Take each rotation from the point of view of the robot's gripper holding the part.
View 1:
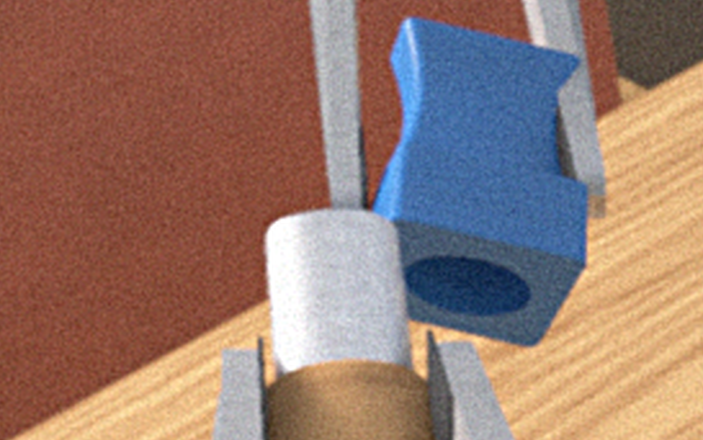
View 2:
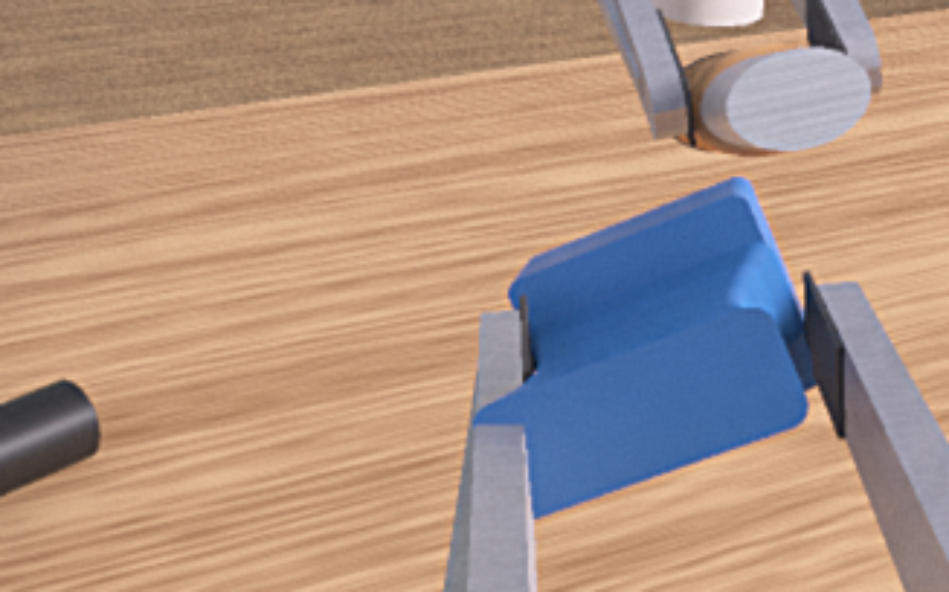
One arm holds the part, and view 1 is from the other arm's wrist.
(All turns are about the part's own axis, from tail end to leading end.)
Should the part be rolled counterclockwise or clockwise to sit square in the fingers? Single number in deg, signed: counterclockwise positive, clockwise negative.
-18
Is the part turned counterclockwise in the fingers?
Yes
